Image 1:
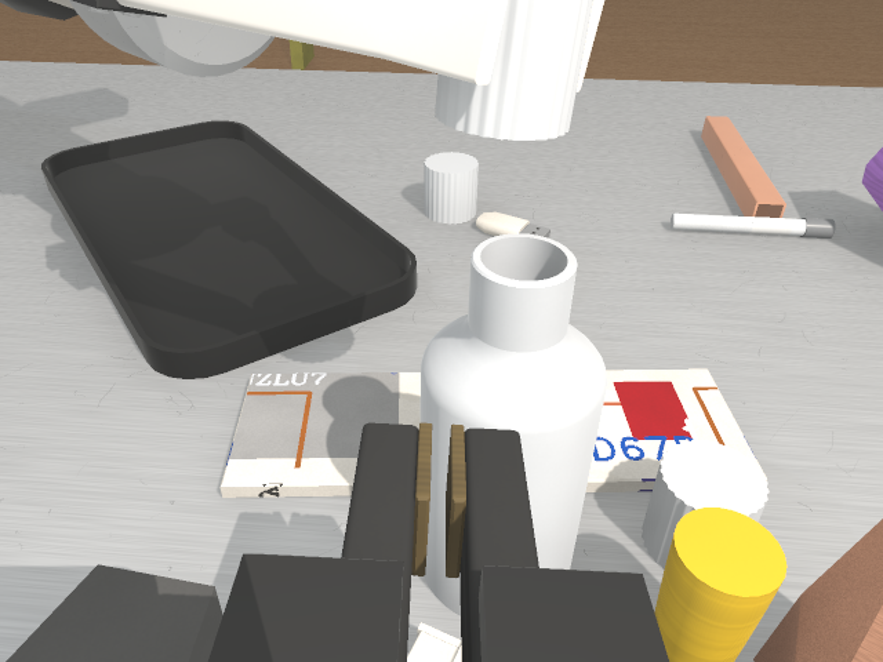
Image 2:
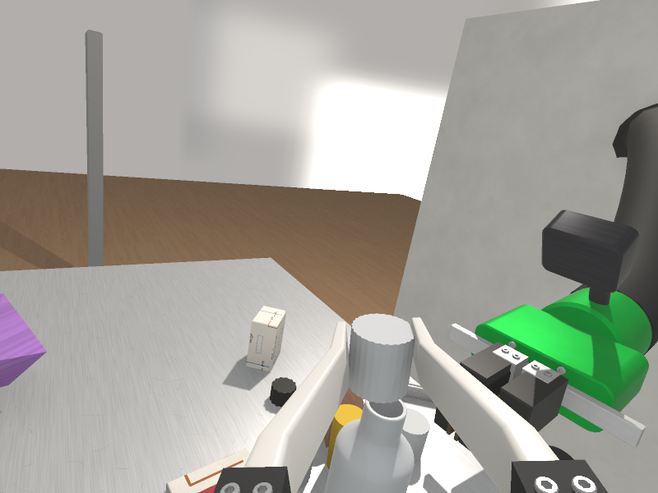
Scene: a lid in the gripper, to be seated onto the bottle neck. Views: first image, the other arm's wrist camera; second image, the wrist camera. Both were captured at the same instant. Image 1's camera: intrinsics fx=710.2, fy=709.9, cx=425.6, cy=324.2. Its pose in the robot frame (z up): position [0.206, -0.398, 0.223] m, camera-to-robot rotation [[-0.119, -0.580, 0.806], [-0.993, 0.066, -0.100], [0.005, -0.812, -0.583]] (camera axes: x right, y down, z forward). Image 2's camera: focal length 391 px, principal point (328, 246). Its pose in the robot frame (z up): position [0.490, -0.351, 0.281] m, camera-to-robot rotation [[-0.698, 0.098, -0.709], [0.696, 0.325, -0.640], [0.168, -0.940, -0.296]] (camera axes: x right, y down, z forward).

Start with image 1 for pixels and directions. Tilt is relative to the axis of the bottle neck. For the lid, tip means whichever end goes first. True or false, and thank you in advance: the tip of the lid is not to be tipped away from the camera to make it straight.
False
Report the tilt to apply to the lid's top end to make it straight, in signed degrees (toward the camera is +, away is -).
+5°
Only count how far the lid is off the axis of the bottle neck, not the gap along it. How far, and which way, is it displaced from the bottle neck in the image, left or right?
7 mm left
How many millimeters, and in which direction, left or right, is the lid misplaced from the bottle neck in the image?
7 mm, left
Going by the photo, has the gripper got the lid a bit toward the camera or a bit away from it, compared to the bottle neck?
A bit away from the camera, 17 mm.
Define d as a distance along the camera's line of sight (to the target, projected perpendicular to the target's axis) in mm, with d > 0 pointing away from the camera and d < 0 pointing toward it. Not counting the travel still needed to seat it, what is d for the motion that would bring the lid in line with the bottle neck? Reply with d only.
-17
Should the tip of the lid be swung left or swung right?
It should be swung right.
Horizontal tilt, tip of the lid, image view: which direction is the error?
Left
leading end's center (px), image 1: (501, 120)
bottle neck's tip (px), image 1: (523, 257)
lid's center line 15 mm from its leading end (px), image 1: (511, 45)
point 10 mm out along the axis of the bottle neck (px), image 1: (528, 214)
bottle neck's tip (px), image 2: (386, 405)
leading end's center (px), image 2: (377, 382)
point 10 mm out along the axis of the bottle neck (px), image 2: (390, 389)
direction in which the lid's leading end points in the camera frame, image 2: [-0.07, 0.96, 0.29]
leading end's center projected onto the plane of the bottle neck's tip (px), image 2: (367, 422)
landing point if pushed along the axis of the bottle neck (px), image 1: (495, 217)
